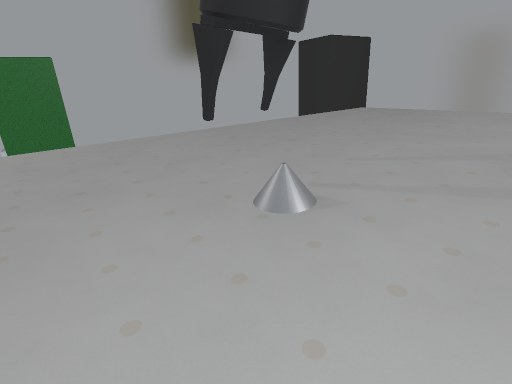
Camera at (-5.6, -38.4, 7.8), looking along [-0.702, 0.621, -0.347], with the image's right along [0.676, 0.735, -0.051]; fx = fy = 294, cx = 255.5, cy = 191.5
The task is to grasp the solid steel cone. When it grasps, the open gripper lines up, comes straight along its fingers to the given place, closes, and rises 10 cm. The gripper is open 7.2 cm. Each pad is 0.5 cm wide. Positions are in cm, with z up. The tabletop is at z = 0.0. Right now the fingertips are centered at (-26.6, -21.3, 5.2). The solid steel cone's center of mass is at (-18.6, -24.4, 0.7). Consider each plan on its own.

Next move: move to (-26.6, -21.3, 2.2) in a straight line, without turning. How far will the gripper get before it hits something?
All the way

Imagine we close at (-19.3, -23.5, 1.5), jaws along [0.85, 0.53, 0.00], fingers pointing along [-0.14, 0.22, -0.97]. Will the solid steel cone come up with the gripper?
No

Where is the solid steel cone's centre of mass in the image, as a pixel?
(284, 190)

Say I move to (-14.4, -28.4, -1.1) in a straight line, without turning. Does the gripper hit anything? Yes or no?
Yes

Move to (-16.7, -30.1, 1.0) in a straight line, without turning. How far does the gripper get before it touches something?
About 11.0 cm
